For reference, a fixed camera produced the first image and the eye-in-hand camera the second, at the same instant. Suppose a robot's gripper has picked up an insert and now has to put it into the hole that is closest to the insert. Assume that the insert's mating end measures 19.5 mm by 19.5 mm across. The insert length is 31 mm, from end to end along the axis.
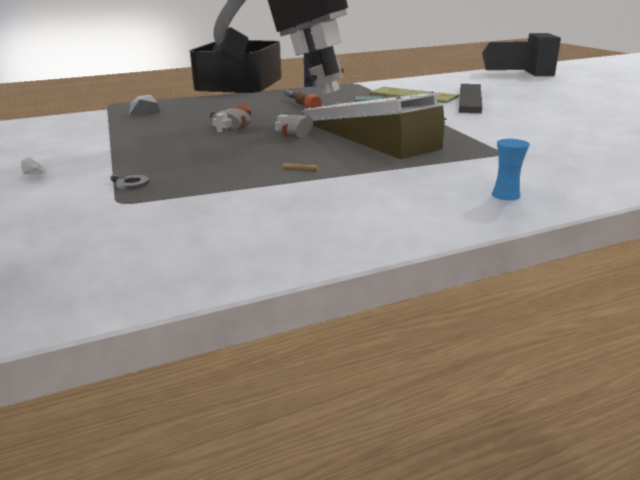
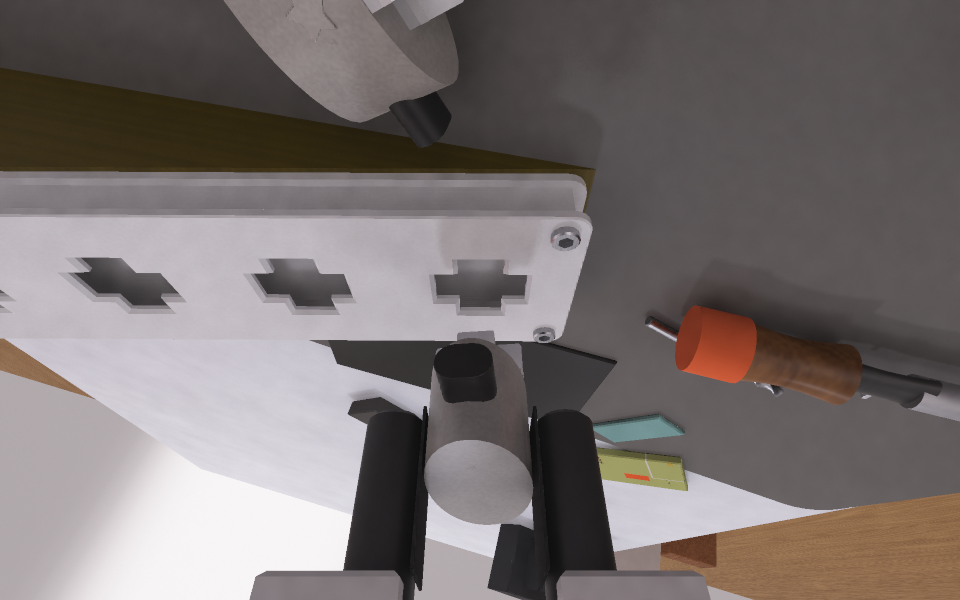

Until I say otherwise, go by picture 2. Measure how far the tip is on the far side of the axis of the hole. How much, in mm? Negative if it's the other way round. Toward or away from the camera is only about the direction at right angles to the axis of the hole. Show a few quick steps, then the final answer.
Picture 2: tip at (480, 355), hole at (480, 290)
Picture 1: tip at (331, 91), hole at (330, 105)
Let g be the gap along the axis, d the offset away from picture 2's camera, and s the offset to the right in picture 2
s ≈ 0.0 mm
In picture 2 it looks 15.4 mm out along the axis: 0.83 g + 0.56 d = 15.4
In picture 1 it looks 3.7 mm across the axis (right is positive): 0.83 d - 0.55 s = 3.7
Solving: g = 15.5 mm, d = 4.5 mm
=> 4.5
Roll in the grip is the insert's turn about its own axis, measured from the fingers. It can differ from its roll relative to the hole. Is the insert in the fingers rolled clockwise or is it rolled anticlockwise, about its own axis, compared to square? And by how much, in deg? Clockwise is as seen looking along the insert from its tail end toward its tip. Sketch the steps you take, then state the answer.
Across its tip, its midline runs from (441, 358) to (519, 353)
Square in the fingers, that would run from (440, 355) to (519, 355)
So it's rolled about 6° anticlockwise
=> 6° anticlockwise
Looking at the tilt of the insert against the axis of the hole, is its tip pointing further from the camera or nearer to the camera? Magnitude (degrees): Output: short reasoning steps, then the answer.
If it were straight, the insert would be seen about 63° from end-on
It's seen about 55° from end-on
Its tail end leans 63 - 55 = 8° nearer to the camera, so its tip points further from the camera
=> 8° further
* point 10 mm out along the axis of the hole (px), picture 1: (328, 97)
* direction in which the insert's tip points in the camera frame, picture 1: [0.28, 0.91, 0.32]
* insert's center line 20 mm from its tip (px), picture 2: (480, 434)
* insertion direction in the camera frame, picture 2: [0.01, -0.84, 0.55]
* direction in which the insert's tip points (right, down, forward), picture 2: [0.00, -0.74, 0.67]
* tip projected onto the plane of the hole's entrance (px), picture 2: (480, 300)
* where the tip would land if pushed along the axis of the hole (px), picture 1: (333, 105)
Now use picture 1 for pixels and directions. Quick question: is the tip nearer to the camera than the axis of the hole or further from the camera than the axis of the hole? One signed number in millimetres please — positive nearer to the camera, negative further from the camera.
-2.4
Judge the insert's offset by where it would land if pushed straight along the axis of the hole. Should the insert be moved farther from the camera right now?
No
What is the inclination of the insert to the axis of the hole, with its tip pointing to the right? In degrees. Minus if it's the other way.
8
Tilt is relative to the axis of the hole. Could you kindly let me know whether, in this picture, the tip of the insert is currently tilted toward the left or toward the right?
The tip is tilted toward the right.
